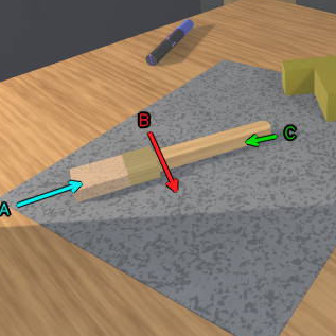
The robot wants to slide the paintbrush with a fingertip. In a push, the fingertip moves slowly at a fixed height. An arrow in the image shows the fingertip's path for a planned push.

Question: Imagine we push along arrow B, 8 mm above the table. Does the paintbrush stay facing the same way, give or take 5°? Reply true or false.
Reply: false
